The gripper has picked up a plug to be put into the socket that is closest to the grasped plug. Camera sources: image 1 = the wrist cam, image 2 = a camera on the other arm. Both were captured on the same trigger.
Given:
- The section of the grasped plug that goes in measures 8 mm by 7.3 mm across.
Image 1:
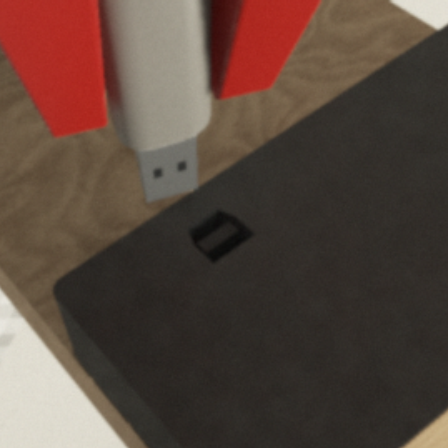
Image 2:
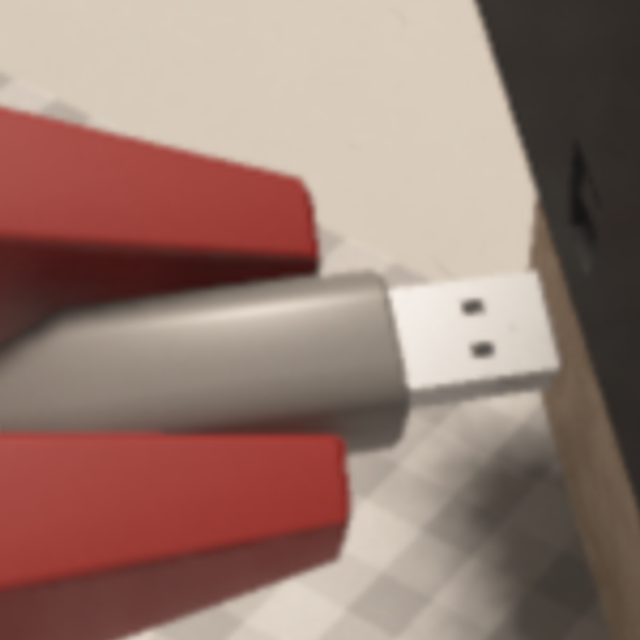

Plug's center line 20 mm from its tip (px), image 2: [285, 372]
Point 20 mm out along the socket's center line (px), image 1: [230, 120]
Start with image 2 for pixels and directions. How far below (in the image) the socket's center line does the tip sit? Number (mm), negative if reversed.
9.2
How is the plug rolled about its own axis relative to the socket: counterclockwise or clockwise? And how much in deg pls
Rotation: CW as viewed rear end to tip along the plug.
Clockwise, 24°
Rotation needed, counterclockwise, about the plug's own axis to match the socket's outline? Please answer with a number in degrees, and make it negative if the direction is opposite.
24
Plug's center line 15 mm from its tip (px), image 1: [158, 96]
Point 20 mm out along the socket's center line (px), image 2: [308, 230]
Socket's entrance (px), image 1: [218, 233]
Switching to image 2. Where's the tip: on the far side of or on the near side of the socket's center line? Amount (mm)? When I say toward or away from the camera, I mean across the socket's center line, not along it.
Far side, 7.6 mm
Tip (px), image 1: [166, 178]
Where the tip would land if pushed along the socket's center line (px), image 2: [568, 335]
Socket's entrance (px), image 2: [582, 210]
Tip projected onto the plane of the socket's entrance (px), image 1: [166, 188]
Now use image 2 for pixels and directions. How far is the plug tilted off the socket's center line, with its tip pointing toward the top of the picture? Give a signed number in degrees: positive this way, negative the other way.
3
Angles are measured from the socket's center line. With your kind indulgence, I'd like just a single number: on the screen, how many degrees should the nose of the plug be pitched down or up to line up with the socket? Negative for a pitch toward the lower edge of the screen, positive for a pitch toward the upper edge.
-3°
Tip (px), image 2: [541, 338]
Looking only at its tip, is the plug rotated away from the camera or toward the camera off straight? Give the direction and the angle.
Away from the camera, 4°
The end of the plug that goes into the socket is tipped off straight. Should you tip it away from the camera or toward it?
toward
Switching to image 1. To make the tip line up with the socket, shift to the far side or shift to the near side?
Near side
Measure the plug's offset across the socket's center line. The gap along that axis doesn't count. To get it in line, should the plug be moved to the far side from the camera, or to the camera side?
To the camera side, 8.7 mm.
